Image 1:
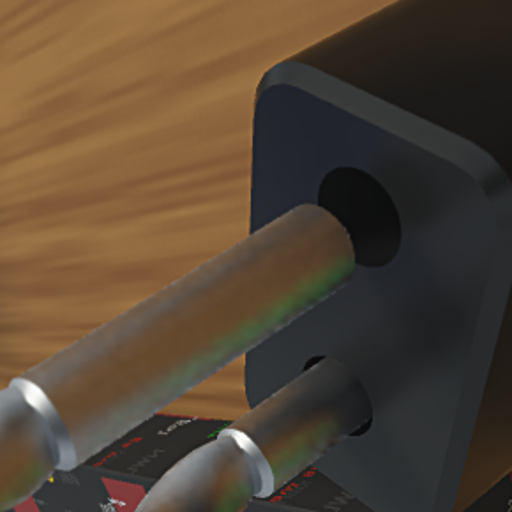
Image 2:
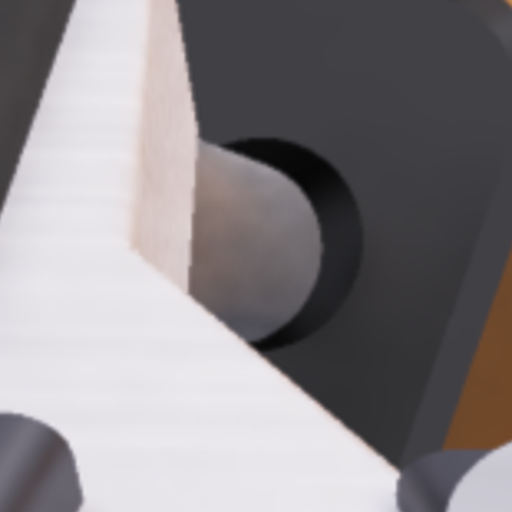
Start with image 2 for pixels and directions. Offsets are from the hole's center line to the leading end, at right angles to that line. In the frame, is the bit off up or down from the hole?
down
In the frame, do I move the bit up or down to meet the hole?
up
